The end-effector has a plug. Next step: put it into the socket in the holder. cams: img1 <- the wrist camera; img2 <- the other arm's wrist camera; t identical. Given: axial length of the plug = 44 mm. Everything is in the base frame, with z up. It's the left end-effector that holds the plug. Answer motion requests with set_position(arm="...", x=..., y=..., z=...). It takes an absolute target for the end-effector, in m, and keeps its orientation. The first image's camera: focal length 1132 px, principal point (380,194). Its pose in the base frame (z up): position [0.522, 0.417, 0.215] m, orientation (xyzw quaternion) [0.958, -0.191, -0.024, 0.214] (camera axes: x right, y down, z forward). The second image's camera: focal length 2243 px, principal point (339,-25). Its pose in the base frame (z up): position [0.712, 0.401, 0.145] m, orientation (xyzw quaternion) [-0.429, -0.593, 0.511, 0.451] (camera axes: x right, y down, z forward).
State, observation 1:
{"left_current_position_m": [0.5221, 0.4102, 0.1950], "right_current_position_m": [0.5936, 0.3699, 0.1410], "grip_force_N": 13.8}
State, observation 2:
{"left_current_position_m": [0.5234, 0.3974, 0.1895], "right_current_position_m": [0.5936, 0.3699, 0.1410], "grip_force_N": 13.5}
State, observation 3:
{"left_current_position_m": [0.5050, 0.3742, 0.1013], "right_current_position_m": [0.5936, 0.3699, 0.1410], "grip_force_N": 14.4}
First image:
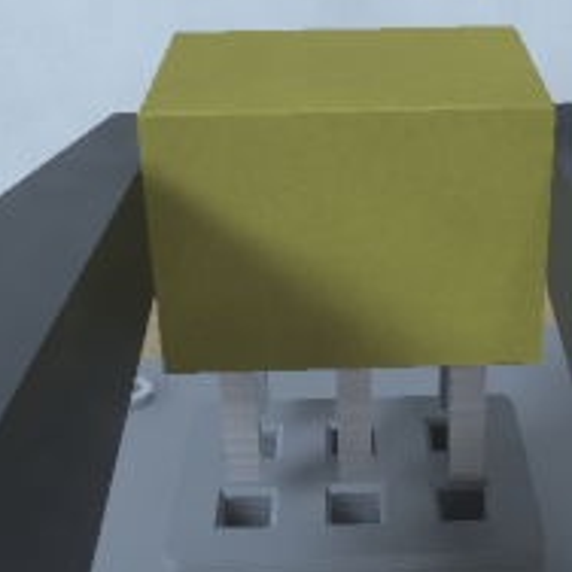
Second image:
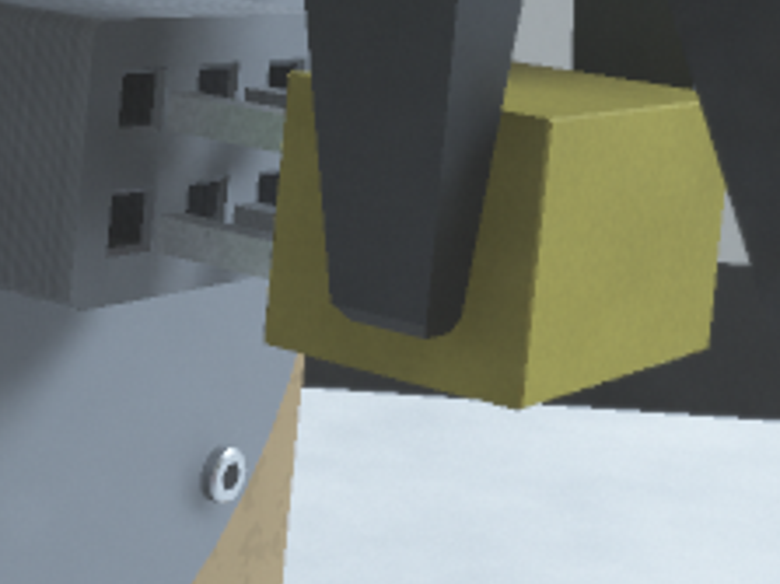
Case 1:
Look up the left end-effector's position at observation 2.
[0.5234, 0.3974, 0.1895]

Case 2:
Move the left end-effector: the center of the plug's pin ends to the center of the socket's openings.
set_position(arm="left", x=0.5031, y=0.3697, z=0.1015)

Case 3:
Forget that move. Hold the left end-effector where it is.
set_position(arm="left", x=0.5050, y=0.3742, z=0.1013)
